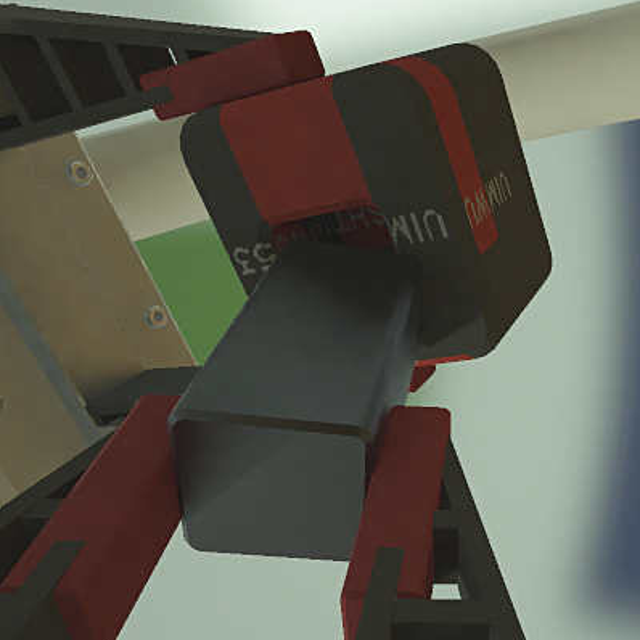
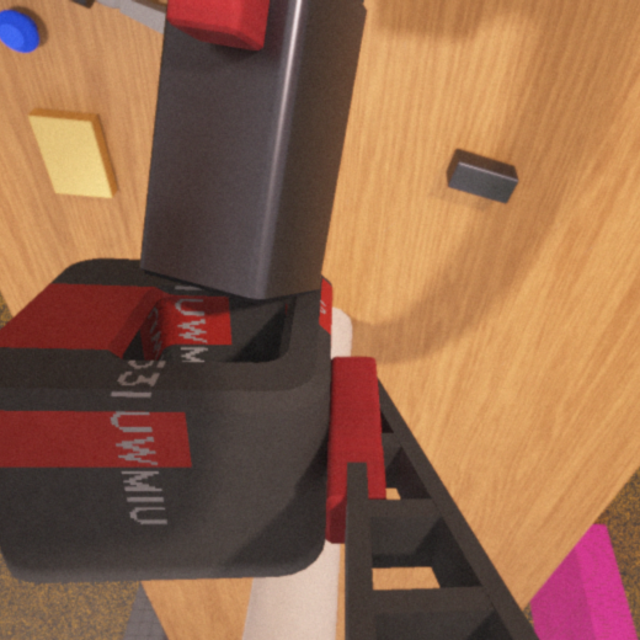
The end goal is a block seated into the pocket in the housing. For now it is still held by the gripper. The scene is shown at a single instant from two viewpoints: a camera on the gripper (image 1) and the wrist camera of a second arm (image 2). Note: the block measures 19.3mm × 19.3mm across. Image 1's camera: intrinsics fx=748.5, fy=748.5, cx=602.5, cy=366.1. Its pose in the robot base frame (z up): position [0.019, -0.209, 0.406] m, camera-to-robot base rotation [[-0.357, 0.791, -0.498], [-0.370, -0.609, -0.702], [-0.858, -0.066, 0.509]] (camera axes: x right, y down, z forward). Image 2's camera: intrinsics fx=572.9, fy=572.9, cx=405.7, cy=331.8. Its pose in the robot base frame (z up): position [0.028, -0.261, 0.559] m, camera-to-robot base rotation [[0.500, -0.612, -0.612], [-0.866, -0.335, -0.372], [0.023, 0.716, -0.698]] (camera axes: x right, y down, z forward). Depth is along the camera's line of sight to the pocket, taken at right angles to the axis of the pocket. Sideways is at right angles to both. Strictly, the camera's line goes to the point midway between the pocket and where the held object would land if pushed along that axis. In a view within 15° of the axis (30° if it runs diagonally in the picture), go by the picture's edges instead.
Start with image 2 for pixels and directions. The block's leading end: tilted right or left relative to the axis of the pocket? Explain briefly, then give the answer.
Leading end at (234, 283)
30 mm back along its center line: (265, 66)
If it were straight, that would be at (220, 56)
The difference has a component of 48.0 px right
At about 8.12 px/mm, that's 48.0 / 8.12 = 5.9 mm
Its back end leans asin(5.9 / 30) = 11° that way, so its leading end points left
Answer: Left

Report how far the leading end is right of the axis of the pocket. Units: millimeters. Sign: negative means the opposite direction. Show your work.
Leading end at (234, 283), pocket at (212, 319)
Gap along the axis ≈ 4.2 mm
Pushed straight in, it lands at (236, 308)
Its miss has a component of 25.0 px right
Scale that way ≈ 7.15 px/mm
Offset = 25.0 / 7.15 = 3.5 mm
Answer: 3.5

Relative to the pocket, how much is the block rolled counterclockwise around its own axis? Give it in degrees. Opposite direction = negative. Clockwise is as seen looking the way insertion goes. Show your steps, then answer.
Across its leading end, its midline runs from (183, 269) to (288, 297)
Matched to the pocket, that would run from (171, 272) to (295, 293)
So it's rolled about 25° clockwise
Answer: -25

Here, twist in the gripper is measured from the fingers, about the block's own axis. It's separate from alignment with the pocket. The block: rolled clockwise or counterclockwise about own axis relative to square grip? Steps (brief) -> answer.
Across its leading end, its midline runs from (183, 269) to (288, 297)
Square in the fingers, that would run from (180, 269) to (290, 297)
So it's rolled about 4° clockwise
Answer: Clockwise

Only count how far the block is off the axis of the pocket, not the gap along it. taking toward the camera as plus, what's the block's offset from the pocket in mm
-2.9 mm

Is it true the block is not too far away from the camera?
No

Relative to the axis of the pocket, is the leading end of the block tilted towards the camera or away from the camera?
Towards

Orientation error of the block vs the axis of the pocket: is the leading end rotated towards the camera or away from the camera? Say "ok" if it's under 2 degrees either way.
Towards

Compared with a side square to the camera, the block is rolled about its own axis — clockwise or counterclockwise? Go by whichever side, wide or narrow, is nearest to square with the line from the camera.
Clockwise
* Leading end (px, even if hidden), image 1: (354, 303)
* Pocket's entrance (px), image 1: (341, 279)
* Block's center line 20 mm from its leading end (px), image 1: (323, 378)
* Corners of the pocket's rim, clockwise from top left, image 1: (260, 228), (373, 205), (419, 329), (312, 345)
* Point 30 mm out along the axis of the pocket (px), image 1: (212, 371)
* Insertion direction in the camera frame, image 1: [0.21, -0.47, 0.86]
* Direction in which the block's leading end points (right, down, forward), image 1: [-0.08, -0.54, 0.84]
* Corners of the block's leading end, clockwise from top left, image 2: (140, 272), (219, 266), (316, 292), (254, 304)
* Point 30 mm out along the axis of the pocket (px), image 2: (192, 95)
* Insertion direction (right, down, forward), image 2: [-0.08, 0.87, 0.48]
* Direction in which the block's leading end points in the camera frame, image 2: [-0.20, 0.96, 0.21]
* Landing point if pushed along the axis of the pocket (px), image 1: (367, 293)

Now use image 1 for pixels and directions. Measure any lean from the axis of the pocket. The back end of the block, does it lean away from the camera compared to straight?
No
